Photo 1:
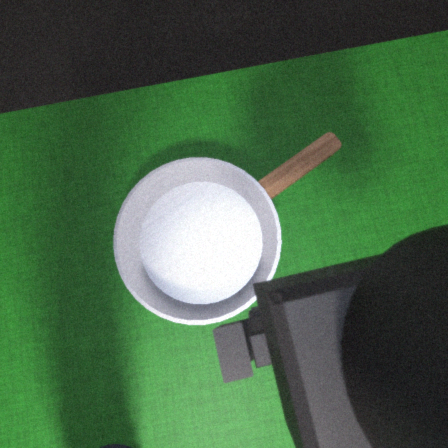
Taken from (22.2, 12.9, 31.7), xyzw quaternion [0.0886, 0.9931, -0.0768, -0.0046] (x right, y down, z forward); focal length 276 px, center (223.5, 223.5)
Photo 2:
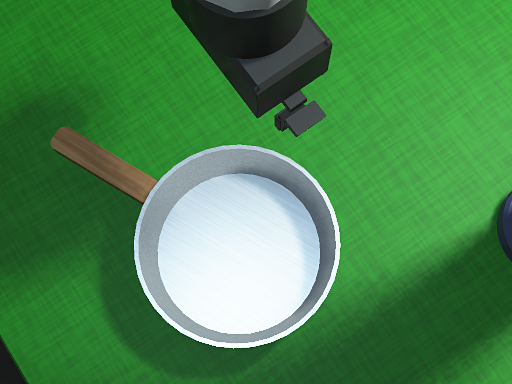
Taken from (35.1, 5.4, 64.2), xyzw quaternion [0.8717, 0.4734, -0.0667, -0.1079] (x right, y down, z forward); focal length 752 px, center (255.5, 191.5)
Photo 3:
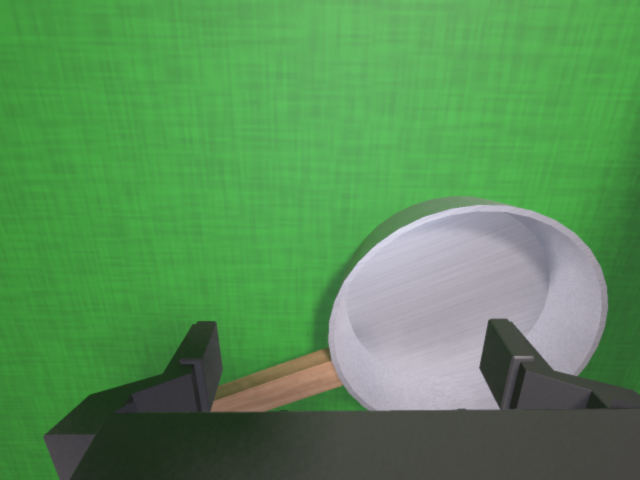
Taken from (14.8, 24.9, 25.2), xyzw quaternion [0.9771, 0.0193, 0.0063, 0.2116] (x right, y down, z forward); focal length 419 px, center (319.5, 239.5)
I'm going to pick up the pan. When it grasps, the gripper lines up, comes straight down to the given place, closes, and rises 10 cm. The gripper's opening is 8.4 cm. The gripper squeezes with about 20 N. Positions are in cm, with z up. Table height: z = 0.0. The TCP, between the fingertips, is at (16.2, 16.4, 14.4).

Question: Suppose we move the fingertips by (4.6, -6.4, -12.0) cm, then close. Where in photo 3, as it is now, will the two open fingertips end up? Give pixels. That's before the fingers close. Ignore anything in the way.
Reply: (337, 308) and (467, 307)

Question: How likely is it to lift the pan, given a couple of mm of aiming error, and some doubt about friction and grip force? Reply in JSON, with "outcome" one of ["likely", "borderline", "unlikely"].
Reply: {"outcome": "unlikely"}

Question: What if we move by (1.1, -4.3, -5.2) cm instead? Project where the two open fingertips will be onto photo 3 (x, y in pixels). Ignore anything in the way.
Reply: (272, 349) and (448, 347)

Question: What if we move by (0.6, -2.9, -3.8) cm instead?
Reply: (255, 343) and (450, 341)

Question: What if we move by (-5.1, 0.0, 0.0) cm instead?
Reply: (58, 341) and (322, 339)

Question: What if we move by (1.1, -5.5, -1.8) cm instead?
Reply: (264, 424) and (466, 422)
